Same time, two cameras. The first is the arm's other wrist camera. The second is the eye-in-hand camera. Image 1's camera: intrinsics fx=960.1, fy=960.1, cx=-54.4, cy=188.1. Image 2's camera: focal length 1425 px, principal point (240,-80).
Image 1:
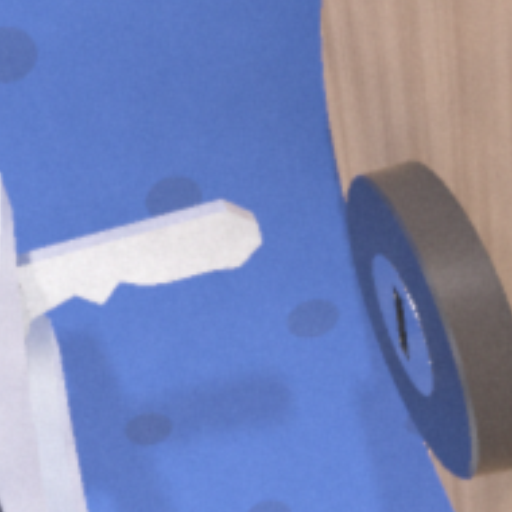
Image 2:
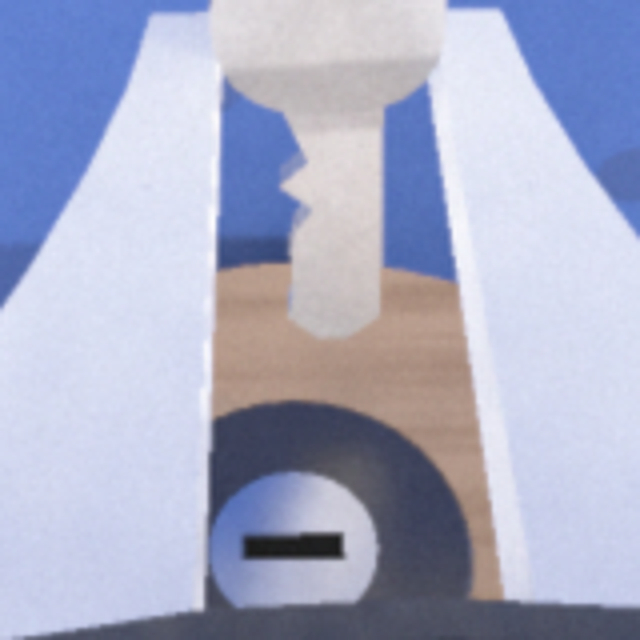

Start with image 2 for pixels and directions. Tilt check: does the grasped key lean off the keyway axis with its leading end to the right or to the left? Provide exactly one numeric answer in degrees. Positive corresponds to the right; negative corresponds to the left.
-0.6

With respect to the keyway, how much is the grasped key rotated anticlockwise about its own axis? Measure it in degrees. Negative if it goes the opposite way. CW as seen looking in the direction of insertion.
1.0

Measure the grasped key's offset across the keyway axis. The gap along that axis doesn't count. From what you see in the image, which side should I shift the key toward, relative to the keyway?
The left

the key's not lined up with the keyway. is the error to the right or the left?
to the right

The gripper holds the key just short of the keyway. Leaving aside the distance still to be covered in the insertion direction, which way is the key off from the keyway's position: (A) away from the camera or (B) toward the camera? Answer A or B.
A

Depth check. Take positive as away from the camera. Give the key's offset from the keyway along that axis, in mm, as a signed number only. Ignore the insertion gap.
+16
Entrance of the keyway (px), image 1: (401,323)
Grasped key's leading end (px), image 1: (256,227)
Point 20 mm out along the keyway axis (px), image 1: (208,371)
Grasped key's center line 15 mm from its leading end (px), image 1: (130,261)
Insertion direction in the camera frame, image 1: [0.94, -0.28, -0.18]
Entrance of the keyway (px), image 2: (293,546)
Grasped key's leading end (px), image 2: (331,328)
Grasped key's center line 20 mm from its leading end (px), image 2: (329,173)
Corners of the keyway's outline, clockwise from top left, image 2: (242,533), (344,533), (345,560), (241,560)
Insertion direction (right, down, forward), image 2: [0.06, 0.83, 0.56]
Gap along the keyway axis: 10 mm
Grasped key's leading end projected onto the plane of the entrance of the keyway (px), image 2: (333,395)
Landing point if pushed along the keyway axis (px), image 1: (342,204)
